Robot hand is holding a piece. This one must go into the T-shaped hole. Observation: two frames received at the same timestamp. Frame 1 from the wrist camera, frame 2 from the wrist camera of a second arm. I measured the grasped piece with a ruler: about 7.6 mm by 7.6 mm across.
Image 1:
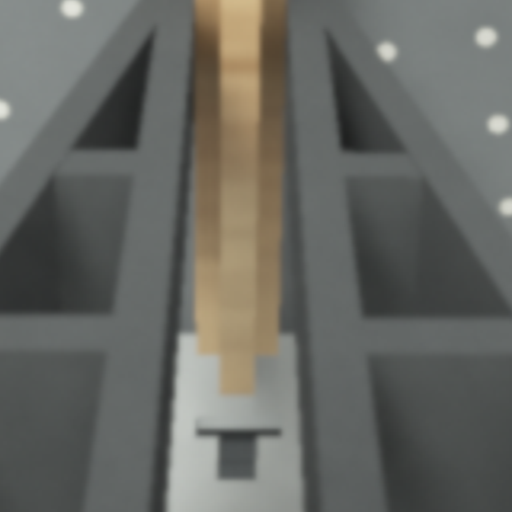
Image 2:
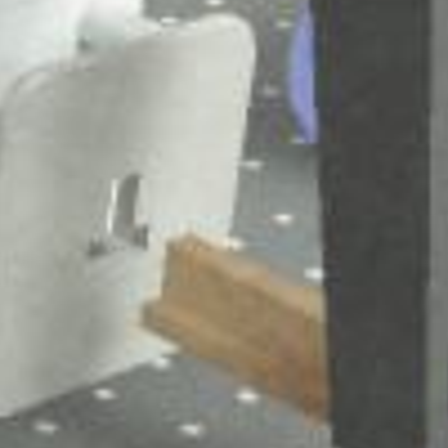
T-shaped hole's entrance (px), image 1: (237, 446)
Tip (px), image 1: (236, 366)
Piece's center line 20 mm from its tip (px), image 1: (238, 177)
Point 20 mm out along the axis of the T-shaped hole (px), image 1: (229, 262)
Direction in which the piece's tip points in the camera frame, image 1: [-0.01, 0.93, 0.36]
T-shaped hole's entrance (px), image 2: (121, 219)
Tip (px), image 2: (174, 276)
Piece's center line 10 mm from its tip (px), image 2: (258, 319)
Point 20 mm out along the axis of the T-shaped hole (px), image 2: (296, 302)
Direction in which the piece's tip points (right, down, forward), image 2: [-0.70, -0.43, 0.57]
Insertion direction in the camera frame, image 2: [-0.73, -0.41, 0.55]
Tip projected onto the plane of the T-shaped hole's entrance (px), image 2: (117, 249)
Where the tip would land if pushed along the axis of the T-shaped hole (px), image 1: (239, 424)
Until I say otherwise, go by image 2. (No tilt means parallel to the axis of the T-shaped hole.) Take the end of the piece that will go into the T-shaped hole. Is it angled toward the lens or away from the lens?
Away from the lens
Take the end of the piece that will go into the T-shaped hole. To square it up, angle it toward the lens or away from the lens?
Toward the lens
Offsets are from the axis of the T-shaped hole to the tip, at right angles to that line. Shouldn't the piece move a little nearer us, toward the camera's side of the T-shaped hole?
Yes
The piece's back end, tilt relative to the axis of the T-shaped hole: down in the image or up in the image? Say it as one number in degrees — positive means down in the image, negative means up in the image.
+1.4
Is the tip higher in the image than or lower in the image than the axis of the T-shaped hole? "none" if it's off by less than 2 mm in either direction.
Lower
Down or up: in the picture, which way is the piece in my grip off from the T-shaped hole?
down
